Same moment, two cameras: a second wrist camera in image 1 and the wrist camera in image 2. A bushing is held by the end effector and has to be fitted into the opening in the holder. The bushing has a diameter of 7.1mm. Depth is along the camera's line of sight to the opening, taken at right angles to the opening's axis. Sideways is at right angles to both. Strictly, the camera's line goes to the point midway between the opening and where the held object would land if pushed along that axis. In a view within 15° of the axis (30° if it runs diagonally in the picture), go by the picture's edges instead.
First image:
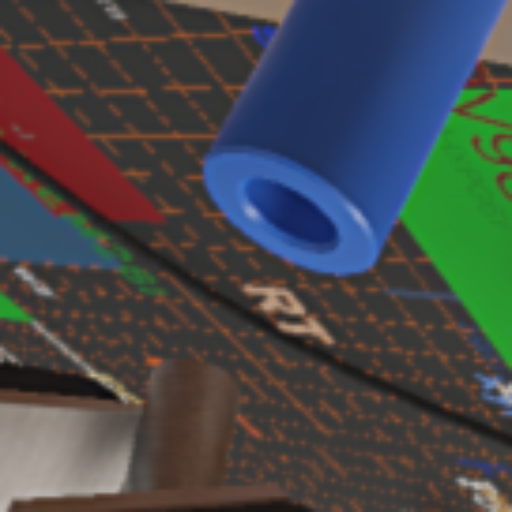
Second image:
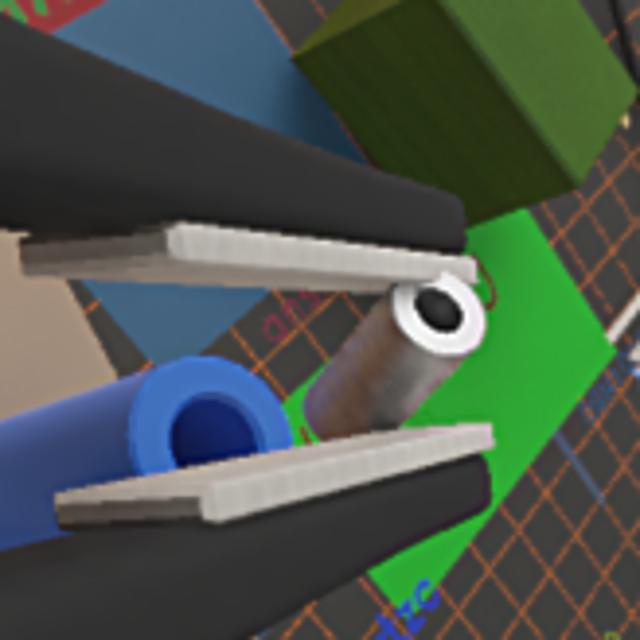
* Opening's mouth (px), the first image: (288, 216)
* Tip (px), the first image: (196, 386)
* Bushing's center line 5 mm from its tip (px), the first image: (184, 438)
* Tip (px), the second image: (347, 414)
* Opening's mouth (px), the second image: (218, 445)
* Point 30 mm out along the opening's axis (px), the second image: (461, 379)
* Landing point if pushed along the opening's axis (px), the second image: (224, 447)
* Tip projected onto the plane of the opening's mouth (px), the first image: (285, 219)
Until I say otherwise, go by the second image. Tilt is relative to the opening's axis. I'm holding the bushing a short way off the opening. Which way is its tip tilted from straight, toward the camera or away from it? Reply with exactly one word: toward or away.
away
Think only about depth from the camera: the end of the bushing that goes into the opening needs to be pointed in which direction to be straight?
Toward the camera
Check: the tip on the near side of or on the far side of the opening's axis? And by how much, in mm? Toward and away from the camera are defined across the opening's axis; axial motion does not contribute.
Far side, 0.5 mm
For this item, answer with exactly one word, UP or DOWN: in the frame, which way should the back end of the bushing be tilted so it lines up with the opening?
DOWN
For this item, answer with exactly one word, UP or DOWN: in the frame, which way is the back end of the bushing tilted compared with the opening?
UP
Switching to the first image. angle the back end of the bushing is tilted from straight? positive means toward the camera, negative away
+17°
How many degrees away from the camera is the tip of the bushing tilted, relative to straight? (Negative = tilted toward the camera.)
17°
